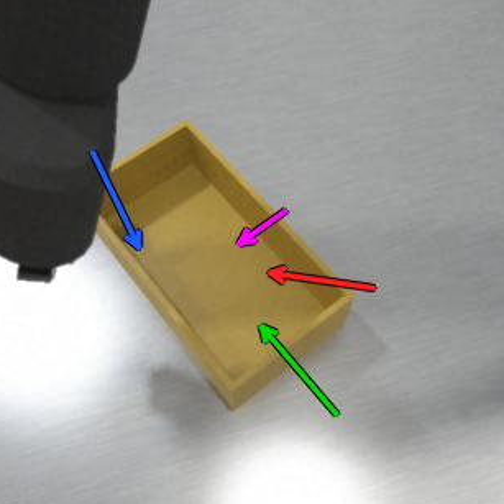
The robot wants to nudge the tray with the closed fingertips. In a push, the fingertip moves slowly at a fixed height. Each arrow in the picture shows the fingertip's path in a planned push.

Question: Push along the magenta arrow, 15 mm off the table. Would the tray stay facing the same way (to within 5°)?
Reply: Yes
